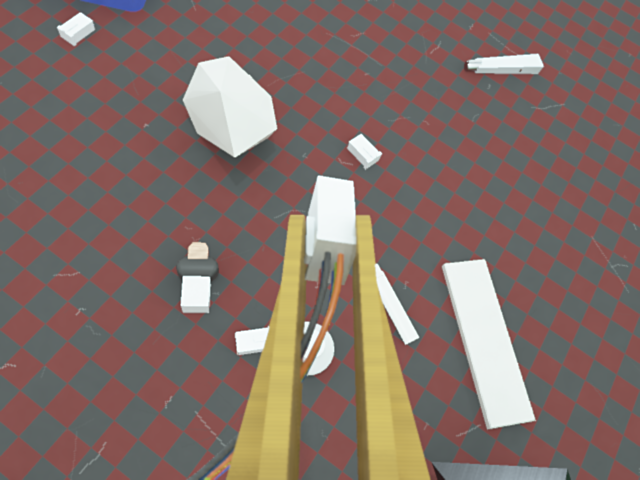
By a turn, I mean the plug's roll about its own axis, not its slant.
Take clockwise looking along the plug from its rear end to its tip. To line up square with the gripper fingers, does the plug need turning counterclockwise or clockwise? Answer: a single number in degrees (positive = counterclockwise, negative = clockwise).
+12
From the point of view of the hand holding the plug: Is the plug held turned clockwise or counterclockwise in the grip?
clockwise
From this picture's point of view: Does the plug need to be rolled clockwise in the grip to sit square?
no
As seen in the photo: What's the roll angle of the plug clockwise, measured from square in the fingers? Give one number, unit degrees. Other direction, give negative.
+12
